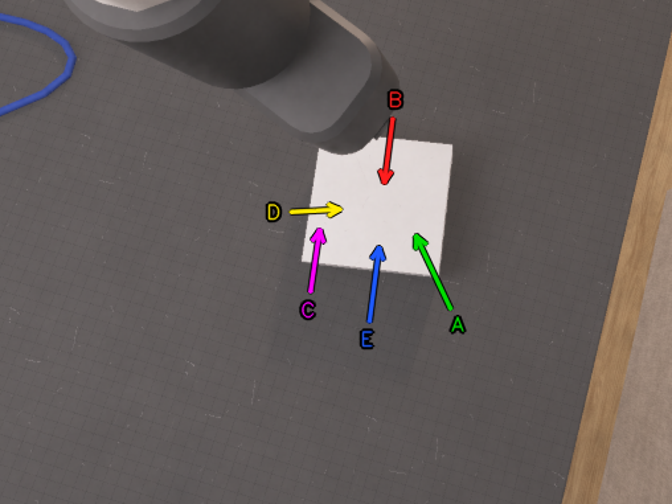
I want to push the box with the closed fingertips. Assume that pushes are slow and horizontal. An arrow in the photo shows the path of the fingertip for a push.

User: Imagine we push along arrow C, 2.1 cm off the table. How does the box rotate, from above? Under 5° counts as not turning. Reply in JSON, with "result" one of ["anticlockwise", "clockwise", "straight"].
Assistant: {"result": "clockwise"}
